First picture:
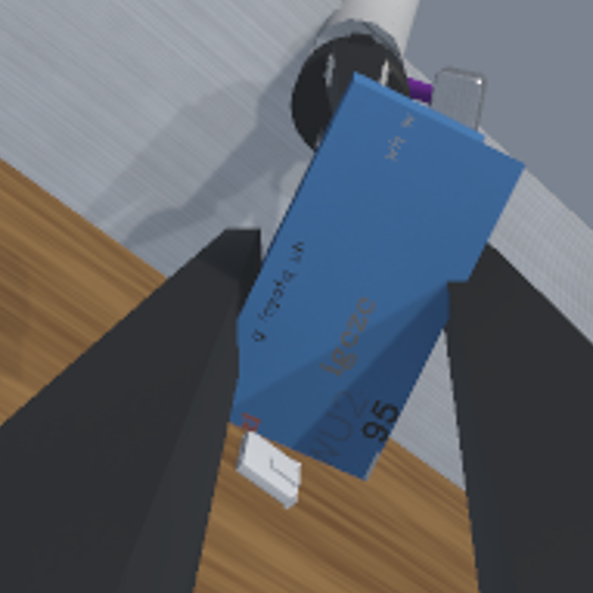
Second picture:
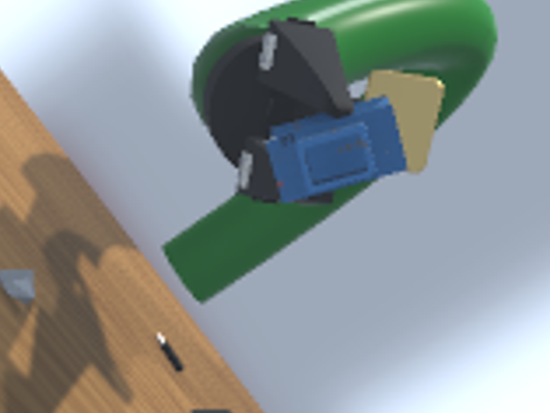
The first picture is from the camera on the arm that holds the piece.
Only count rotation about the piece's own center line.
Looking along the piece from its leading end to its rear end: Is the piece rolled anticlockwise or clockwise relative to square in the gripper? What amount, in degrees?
anticlockwise, 27 deg

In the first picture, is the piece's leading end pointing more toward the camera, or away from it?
away

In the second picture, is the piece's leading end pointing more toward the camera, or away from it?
toward

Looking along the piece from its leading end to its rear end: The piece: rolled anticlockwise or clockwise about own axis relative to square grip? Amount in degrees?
anticlockwise, 27 deg

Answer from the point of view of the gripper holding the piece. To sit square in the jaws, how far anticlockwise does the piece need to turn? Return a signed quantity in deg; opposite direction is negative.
27
